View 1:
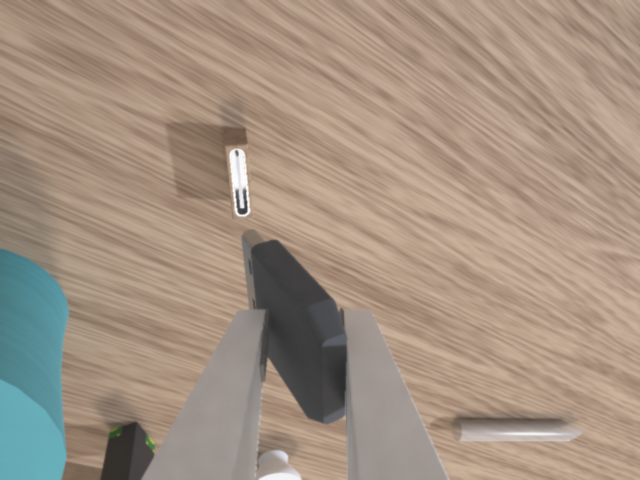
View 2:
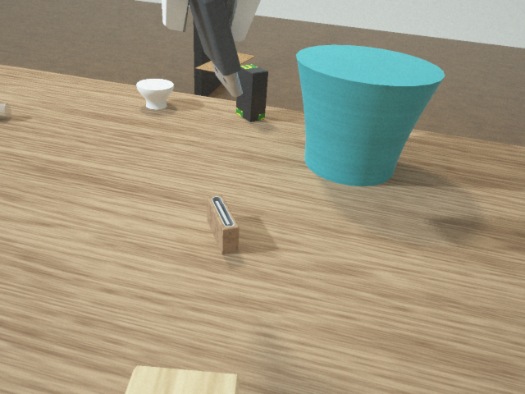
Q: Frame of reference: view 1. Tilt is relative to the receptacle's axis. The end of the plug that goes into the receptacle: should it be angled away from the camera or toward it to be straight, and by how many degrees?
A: Toward the camera, 3°
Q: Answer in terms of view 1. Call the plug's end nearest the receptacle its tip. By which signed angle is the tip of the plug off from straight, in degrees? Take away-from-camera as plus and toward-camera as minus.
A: +3°
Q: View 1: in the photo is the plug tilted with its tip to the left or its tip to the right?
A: left
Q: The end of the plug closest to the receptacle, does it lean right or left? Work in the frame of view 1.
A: It leans left.
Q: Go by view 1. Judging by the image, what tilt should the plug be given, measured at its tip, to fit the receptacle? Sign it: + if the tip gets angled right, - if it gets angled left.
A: 19°
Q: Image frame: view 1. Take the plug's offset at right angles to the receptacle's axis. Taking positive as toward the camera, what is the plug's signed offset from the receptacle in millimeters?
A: +9.0 mm
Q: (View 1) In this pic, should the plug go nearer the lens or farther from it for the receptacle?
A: Farther
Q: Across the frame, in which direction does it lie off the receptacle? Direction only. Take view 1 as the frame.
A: right
